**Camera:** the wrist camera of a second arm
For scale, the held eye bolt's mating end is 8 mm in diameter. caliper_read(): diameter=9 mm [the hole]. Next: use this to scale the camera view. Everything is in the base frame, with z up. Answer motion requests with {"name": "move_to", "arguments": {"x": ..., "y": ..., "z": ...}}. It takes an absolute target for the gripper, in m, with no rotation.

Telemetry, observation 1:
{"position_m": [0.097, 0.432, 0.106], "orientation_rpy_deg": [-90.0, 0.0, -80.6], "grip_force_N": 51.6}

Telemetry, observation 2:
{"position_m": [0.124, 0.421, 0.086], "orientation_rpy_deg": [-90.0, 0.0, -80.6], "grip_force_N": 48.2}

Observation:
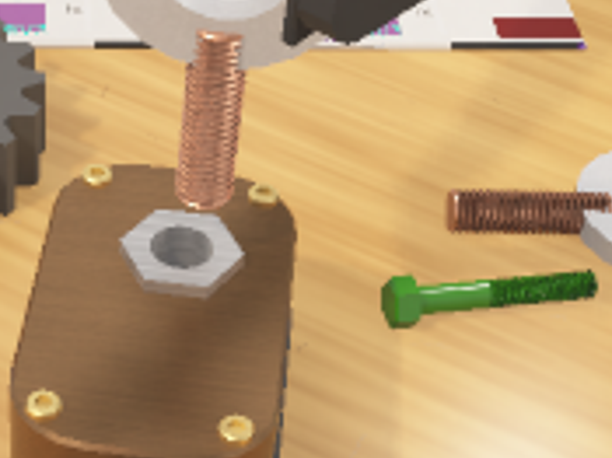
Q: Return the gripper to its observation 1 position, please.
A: {"name": "move_to", "arguments": {"x": 0.097, "y": 0.432, "z": 0.106}}

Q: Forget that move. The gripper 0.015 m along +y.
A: {"name": "move_to", "arguments": {"x": 0.124, "y": 0.436, "z": 0.086}}

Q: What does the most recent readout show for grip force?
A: 48.2 N

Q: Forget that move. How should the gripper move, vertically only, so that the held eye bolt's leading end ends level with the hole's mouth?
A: {"name": "move_to", "arguments": {"x": 0.124, "y": 0.421, "z": 0.077}}
